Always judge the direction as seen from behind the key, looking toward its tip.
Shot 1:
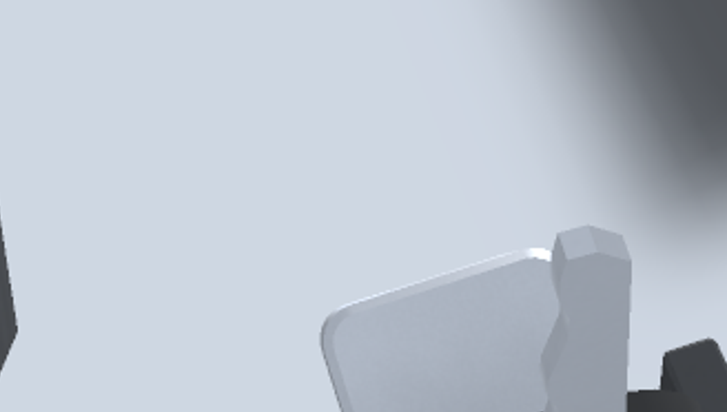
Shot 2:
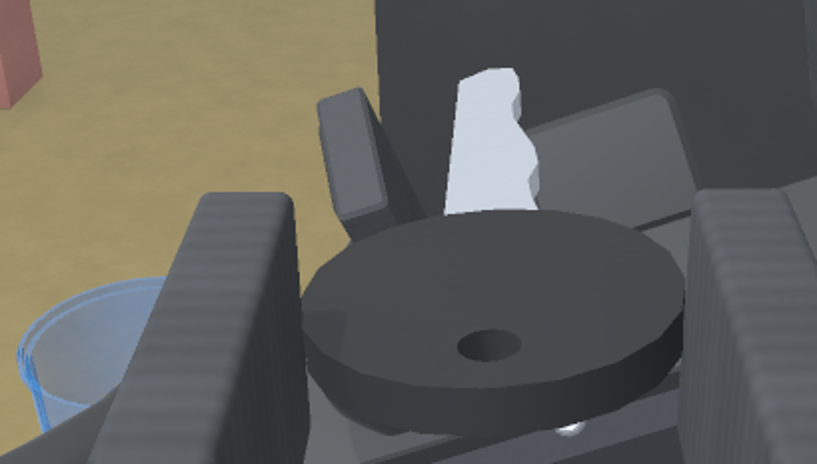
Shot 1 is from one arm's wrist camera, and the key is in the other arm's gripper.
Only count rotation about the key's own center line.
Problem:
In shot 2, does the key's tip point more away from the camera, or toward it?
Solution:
Away
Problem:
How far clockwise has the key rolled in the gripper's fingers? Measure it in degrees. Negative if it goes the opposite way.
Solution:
-3
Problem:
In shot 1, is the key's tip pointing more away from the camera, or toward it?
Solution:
Toward
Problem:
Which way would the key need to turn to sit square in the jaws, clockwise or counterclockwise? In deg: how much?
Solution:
3 degrees clockwise
